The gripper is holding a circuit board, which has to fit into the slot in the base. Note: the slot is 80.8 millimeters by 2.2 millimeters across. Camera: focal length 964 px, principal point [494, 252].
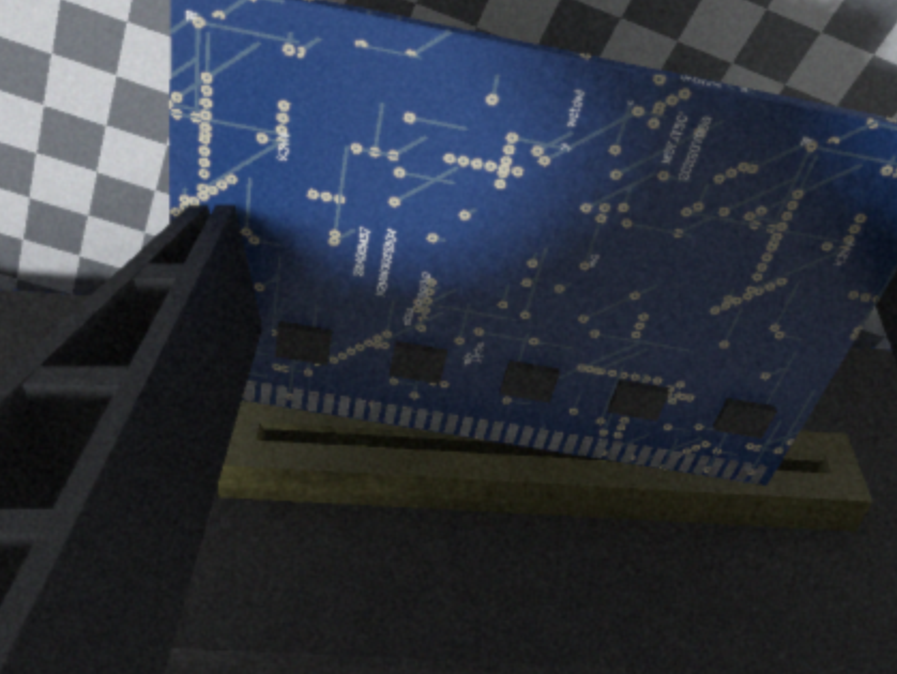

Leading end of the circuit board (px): [477, 435]
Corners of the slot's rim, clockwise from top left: [272, 426], [814, 458], [818, 470], [269, 438]
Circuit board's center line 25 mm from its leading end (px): [519, 294]
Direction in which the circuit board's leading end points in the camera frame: [-0.21, 0.77, 0.60]
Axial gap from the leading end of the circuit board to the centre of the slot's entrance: 7.9 mm
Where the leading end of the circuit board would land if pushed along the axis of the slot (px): [472, 473]
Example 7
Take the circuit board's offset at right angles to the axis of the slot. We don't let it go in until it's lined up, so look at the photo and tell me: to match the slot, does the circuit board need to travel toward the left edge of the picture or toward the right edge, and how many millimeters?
Toward the right edge, 10.0 mm
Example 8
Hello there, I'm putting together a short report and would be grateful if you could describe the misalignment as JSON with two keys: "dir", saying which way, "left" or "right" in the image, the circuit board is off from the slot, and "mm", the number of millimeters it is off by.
{"dir": "left", "mm": 10.0}
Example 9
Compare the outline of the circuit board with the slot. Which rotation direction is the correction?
Counterclockwise
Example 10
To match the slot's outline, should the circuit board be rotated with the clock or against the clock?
against
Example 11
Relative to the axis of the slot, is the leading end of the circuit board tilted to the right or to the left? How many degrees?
Left, 6°
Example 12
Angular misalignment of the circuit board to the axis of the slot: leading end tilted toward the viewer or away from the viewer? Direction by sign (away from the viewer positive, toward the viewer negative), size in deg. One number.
-1
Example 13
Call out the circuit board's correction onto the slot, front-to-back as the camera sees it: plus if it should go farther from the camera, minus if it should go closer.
+6.8 mm
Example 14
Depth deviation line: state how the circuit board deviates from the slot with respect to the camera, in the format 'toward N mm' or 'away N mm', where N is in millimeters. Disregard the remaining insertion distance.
toward 6.8 mm
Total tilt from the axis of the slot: 6°
